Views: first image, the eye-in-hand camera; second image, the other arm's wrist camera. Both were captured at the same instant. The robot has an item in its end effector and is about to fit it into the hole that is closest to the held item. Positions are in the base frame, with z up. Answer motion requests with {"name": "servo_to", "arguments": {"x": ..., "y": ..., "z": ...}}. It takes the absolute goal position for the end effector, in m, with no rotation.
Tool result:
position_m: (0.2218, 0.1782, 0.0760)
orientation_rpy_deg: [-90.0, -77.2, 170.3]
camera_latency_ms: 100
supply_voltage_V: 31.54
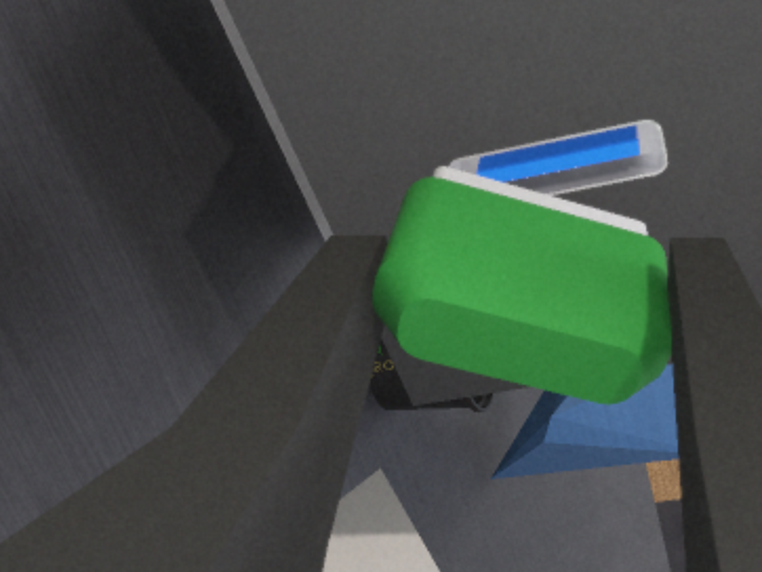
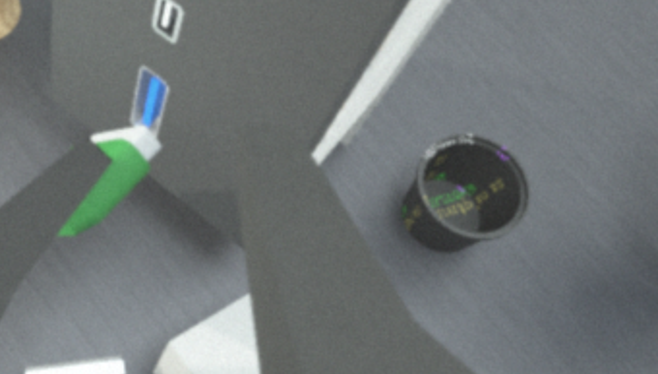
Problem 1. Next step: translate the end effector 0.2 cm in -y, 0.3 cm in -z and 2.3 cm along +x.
{"name": "servo_to", "arguments": {"x": 0.2448, "y": 0.1762, "z": 0.0730}}
